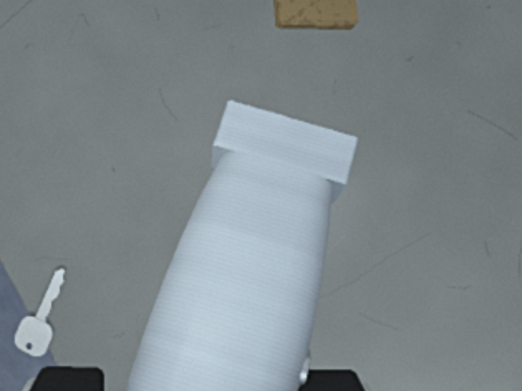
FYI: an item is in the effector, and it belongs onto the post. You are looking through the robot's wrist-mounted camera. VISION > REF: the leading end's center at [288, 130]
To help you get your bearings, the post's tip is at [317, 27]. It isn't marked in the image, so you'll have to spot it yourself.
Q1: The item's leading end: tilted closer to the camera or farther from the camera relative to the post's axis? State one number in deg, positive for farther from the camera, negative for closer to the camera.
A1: 9.9
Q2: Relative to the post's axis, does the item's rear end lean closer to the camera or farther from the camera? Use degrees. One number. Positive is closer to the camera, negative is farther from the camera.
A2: 9.9
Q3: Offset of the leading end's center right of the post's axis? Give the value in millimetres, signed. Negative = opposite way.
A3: -6
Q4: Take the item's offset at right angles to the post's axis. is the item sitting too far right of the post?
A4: no
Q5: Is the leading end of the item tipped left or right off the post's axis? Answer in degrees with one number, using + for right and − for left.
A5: 19.0
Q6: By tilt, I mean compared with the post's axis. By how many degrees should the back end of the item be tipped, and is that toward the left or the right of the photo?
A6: 19.0°, toward the right.
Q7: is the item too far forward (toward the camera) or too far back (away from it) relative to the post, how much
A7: too far forward, 3 mm
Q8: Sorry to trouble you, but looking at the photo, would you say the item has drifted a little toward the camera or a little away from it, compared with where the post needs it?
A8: toward
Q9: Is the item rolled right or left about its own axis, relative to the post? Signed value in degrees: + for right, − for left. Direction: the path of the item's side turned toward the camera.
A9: -6.9
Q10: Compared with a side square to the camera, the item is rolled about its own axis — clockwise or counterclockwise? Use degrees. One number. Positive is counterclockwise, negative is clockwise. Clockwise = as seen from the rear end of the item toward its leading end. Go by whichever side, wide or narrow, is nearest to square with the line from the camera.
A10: -1.9
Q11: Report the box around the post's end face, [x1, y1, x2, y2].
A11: [280, 24, 353, 29]
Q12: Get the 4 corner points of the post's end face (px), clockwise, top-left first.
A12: [282, 24], [353, 25], [350, 29], [280, 28]
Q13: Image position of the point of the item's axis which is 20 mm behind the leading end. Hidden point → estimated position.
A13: [254, 246]
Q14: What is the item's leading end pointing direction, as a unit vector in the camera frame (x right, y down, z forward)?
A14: [0.30, -0.91, 0.30]
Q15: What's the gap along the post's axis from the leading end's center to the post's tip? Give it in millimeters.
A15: 18 mm
